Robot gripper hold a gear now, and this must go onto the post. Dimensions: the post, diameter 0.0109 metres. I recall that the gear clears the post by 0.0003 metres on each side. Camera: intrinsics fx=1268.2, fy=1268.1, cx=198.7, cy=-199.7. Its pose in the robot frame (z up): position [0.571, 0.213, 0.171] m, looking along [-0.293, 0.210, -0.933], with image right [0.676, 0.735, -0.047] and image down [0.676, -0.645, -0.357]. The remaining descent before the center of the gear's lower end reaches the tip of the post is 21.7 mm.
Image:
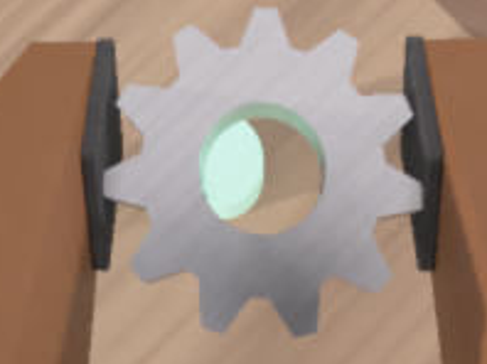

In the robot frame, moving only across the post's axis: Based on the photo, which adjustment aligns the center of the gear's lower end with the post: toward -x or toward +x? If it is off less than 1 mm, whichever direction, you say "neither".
-x
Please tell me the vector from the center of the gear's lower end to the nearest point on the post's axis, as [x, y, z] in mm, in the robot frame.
[-6.3, -1.4, 0.0]
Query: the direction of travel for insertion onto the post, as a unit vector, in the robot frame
[0.00, 0.00, -1.00]
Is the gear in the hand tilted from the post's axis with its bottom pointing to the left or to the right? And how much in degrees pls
0 deg
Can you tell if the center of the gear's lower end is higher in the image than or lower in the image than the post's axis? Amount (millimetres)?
3.7 mm lower
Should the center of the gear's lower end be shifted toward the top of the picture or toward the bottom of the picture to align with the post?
Up
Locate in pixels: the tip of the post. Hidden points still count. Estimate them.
[215, 158]
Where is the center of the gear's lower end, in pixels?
[262, 177]
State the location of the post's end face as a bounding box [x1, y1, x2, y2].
[168, 110, 262, 208]
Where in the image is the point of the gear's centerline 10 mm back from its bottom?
[262, 168]
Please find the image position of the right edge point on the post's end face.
[262, 158]
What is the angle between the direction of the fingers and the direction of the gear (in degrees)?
49
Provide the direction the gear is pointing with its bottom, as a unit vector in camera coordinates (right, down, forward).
[0.05, 0.36, 0.93]
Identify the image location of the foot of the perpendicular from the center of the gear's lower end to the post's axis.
[207, 138]
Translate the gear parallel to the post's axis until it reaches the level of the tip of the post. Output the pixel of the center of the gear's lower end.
[262, 192]
